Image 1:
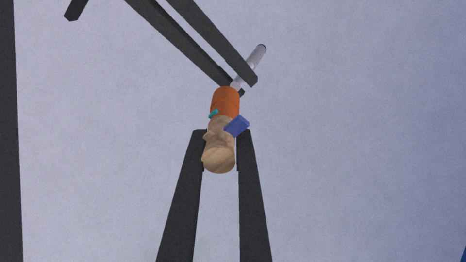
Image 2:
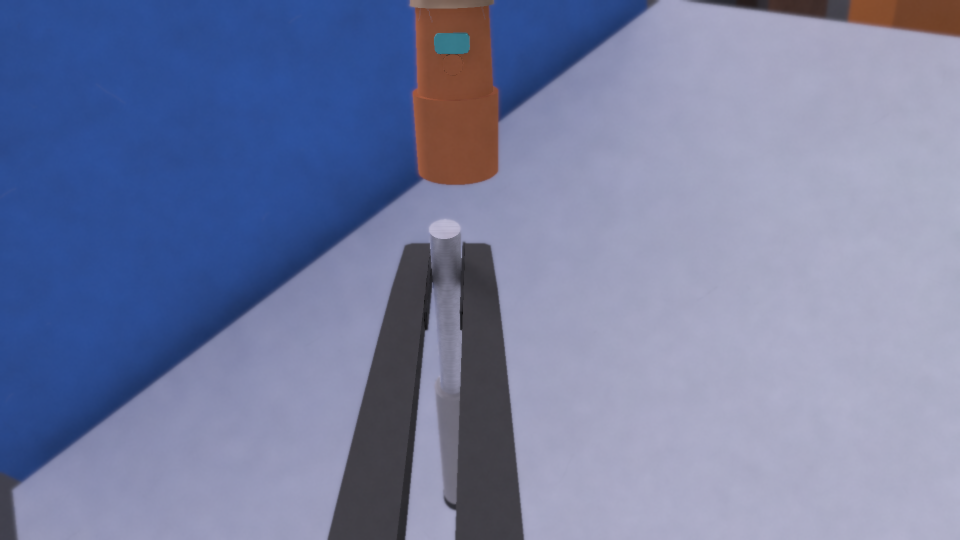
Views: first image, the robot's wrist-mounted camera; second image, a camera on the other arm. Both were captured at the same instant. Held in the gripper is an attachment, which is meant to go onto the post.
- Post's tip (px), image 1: (235, 86)
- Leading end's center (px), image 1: (226, 98)
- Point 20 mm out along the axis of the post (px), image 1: (228, 96)
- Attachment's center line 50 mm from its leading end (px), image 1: (220, 147)
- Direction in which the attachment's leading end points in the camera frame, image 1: [0.04, -0.58, 0.81]
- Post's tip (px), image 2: (444, 228)
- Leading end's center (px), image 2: (458, 171)
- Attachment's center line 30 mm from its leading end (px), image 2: (452, 20)
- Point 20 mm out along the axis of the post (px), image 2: (440, 153)
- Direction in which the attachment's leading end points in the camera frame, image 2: [0.02, 0.87, 0.49]
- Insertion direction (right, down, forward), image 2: [0.00, 0.74, 0.68]
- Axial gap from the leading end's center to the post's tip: 15.6 mm
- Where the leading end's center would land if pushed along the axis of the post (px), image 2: (460, 228)
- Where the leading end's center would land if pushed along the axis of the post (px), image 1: (231, 90)
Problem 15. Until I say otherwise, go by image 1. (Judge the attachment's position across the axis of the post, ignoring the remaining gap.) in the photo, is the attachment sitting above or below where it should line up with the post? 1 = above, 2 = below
2
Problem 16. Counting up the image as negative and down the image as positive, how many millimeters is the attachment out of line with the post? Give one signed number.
+2.8 mm
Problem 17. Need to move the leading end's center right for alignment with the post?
Yes
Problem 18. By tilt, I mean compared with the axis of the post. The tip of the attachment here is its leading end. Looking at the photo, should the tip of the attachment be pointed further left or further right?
It should be pointed further right.
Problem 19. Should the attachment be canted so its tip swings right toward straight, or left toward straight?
Right
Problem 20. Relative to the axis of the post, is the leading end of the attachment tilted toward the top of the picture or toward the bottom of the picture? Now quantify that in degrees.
Up, 8 degrees
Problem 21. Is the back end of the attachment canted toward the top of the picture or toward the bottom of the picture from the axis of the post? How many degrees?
Down, 8 degrees
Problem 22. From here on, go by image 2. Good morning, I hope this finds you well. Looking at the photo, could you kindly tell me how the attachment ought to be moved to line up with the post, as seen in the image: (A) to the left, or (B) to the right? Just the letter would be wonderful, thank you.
A
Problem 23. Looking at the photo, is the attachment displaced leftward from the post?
No
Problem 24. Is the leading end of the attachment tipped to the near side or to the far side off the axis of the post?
Near side
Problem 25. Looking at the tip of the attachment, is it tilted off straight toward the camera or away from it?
Toward
